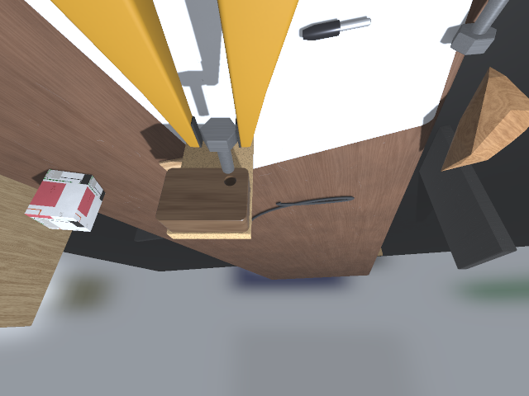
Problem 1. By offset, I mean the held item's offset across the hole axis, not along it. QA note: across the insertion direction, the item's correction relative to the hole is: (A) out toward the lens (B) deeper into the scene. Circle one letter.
A
